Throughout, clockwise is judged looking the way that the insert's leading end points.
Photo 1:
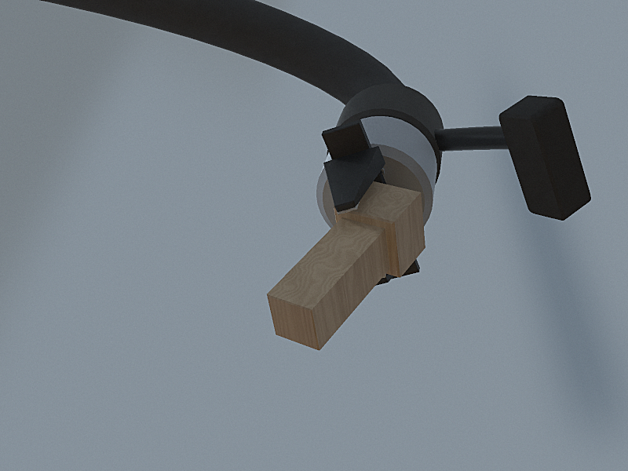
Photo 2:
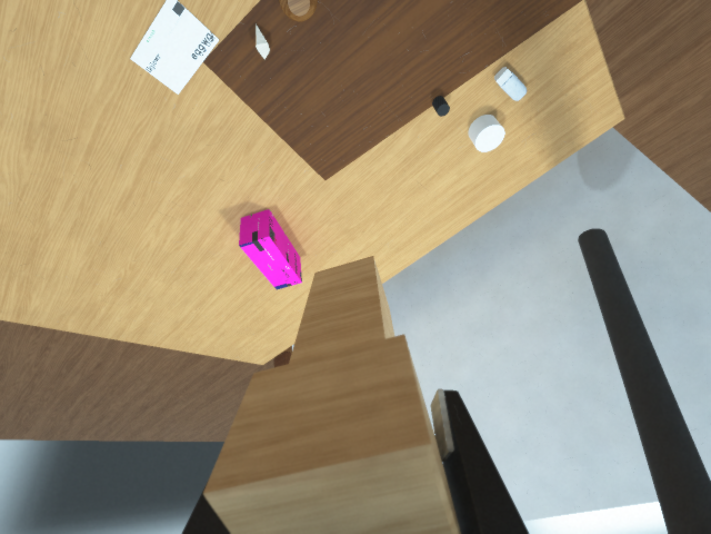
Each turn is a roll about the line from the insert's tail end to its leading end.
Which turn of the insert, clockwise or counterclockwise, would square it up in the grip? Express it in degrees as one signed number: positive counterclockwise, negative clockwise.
-17
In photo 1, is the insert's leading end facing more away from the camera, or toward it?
Toward
